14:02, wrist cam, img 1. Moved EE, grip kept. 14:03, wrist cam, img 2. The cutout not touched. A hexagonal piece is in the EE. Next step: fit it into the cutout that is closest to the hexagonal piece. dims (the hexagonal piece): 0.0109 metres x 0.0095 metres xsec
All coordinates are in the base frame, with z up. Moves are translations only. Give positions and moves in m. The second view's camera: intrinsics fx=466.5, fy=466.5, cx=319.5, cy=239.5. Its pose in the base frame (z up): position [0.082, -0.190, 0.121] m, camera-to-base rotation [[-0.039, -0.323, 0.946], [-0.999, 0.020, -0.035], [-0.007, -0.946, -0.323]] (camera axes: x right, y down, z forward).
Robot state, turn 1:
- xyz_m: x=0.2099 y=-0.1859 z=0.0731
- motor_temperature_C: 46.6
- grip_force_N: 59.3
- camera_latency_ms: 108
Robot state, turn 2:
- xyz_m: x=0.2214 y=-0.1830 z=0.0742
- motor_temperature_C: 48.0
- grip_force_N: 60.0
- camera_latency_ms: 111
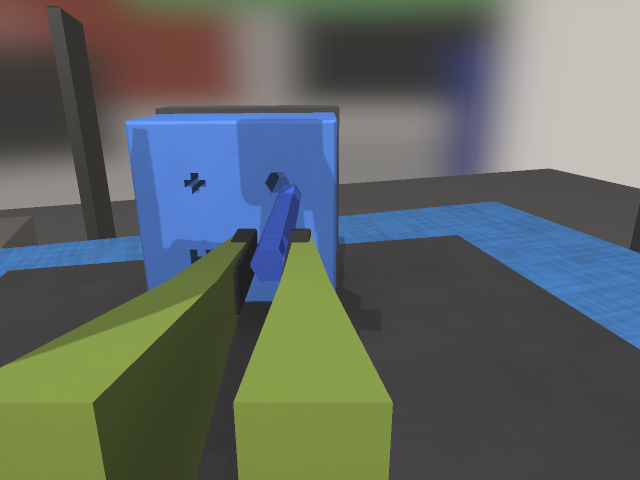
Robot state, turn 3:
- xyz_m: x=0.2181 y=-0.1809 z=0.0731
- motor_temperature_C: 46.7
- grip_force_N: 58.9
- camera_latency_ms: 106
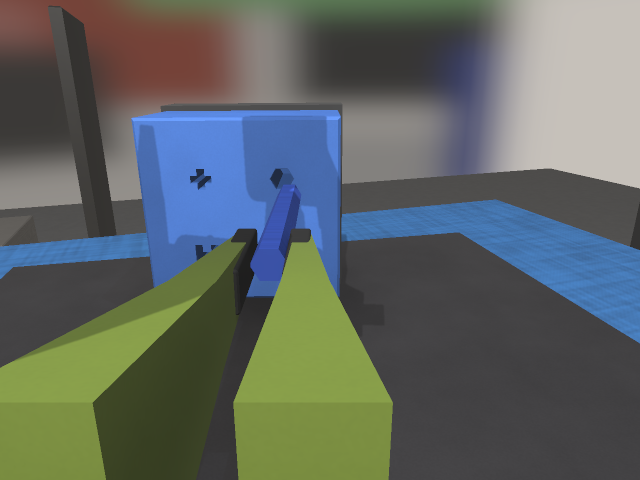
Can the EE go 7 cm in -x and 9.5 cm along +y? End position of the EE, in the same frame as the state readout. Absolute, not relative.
x=0.1481 y=-0.0859 z=0.0731

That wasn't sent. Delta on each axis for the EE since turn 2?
x=-0.0033 y=0.0021 z=-0.0011
